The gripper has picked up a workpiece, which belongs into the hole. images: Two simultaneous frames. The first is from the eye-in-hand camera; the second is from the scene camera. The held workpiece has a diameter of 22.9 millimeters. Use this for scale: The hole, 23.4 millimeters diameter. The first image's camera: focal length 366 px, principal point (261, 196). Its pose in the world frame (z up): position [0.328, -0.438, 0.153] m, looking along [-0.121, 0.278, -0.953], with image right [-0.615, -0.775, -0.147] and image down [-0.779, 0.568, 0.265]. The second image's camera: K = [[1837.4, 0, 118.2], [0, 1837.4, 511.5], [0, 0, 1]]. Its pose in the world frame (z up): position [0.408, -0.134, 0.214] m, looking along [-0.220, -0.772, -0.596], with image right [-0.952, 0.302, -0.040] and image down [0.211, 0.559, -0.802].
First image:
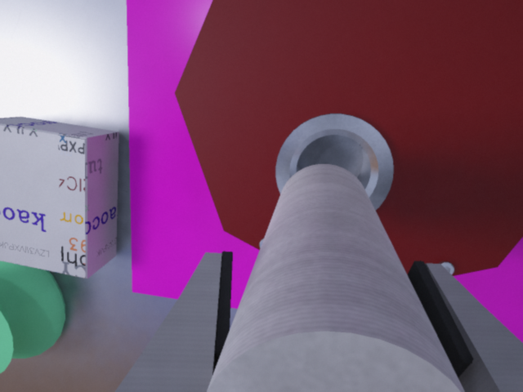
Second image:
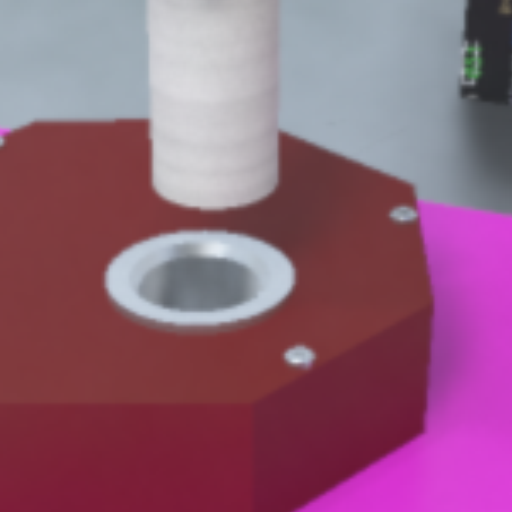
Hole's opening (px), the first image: (333, 173)
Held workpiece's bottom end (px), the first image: (322, 207)
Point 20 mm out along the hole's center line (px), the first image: (336, 188)
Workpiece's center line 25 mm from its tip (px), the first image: (324, 245)
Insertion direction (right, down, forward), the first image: [0.15, -0.26, 0.95]
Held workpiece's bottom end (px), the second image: (215, 179)
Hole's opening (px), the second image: (199, 276)
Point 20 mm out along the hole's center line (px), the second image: (198, 181)
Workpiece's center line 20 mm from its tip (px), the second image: (214, 76)
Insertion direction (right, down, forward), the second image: [0.04, 0.80, 0.60]
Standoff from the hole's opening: 22.6 mm
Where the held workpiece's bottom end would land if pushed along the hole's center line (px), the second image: (216, 287)
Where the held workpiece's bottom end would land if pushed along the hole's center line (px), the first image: (321, 186)
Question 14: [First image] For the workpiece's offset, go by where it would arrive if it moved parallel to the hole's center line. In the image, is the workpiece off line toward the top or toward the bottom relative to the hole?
Toward the bottom
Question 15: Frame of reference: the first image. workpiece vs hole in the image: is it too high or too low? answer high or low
low
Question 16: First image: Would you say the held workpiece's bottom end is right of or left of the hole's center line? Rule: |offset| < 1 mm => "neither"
Left
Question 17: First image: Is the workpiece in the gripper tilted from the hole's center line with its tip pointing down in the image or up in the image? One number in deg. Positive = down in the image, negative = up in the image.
0
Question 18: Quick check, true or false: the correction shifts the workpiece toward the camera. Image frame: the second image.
False
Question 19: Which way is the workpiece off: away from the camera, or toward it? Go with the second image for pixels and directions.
toward
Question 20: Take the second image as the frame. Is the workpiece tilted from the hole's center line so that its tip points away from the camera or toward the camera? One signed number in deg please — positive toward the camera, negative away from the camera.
0
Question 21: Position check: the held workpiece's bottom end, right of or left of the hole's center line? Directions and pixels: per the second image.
Right
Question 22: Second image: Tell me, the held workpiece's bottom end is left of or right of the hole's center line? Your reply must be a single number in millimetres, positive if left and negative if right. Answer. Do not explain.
-3.2
